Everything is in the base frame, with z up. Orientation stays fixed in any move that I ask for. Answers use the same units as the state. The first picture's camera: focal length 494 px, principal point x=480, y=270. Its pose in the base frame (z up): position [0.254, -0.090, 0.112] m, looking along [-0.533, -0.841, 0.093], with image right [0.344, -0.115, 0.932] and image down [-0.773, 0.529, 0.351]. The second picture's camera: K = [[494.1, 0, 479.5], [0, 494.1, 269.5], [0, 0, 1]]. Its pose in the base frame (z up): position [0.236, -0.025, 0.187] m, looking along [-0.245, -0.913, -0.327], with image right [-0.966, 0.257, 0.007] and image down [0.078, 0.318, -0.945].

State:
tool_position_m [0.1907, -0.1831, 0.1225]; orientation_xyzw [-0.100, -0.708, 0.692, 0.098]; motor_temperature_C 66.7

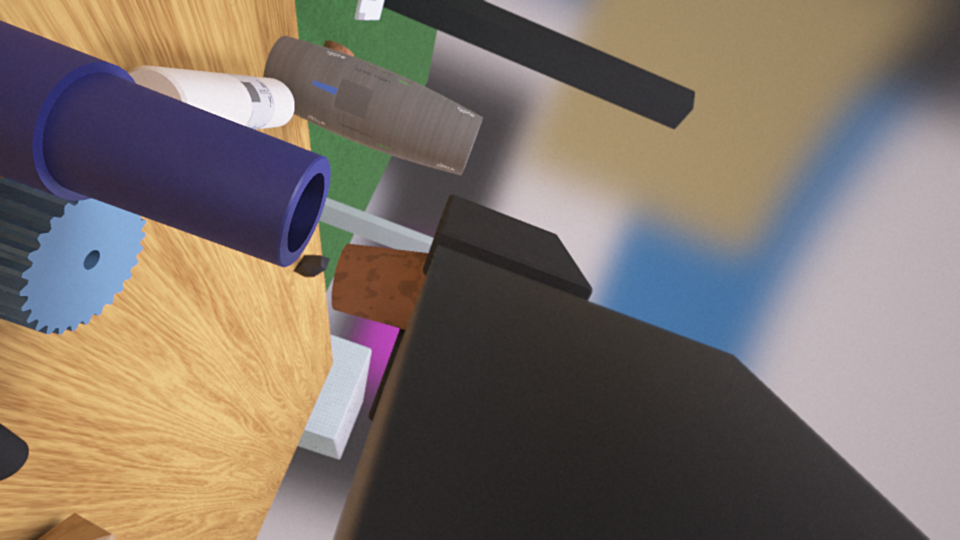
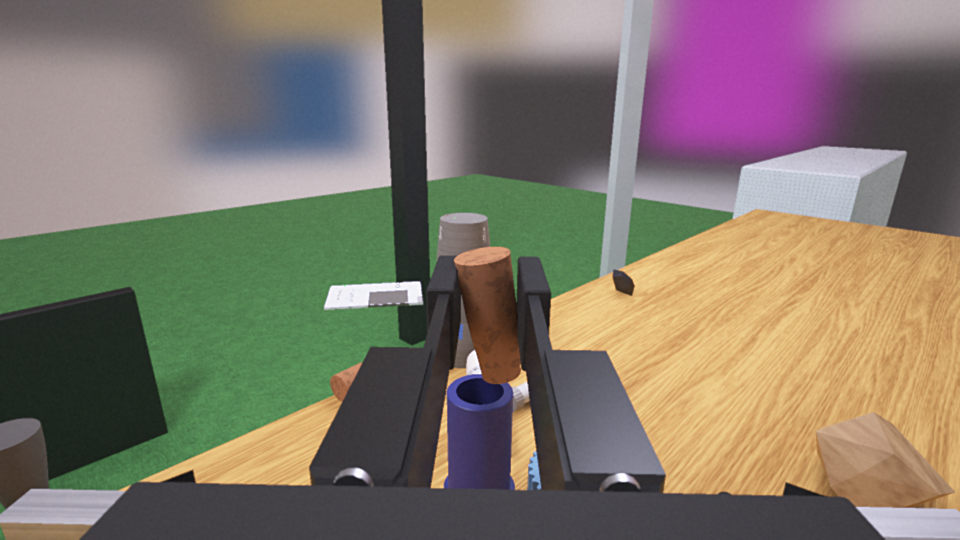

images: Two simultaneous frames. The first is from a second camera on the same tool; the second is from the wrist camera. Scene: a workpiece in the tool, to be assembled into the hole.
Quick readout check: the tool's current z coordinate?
0.1225 m

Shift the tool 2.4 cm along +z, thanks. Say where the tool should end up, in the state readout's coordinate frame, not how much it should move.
[0.1907, -0.1831, 0.1465]
